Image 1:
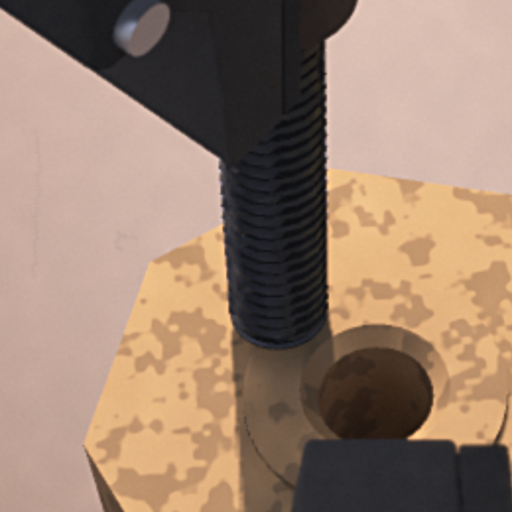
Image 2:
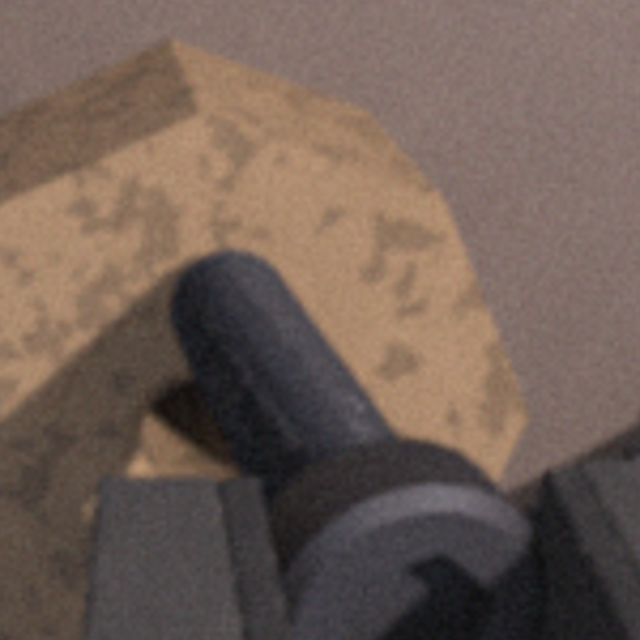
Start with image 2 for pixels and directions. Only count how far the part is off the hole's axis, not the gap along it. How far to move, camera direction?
14.2 mm away from the camera.
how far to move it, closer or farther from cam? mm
farther, 14.2 mm
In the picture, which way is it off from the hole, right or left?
right
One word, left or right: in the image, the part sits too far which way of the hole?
right
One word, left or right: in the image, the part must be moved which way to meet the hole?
left
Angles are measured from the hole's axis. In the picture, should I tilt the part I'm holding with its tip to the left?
No
